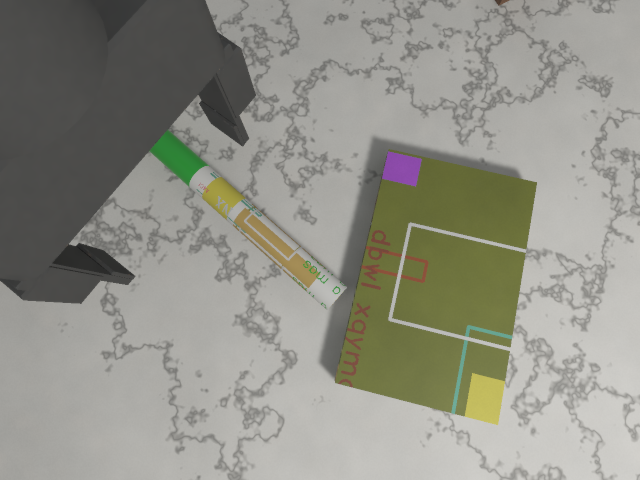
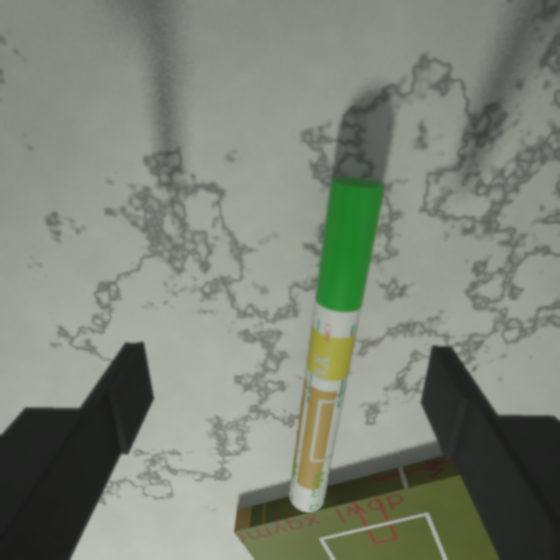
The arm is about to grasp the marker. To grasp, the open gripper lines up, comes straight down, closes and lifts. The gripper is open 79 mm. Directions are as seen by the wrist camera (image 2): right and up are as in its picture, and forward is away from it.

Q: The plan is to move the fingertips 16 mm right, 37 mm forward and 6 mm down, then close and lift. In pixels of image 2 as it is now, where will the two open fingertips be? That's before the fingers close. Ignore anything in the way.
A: (224, 363) and (428, 366)

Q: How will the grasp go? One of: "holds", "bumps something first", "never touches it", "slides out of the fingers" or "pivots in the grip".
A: holds

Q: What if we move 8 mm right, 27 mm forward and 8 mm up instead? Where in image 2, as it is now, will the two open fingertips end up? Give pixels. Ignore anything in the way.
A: (198, 330) and (419, 332)

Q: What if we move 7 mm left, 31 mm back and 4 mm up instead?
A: (65, 387) and (451, 392)

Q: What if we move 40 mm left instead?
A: (13, 370) and (286, 374)

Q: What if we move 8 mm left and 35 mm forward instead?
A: (161, 348) and (368, 351)

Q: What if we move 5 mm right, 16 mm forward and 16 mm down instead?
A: (183, 408) and (422, 411)
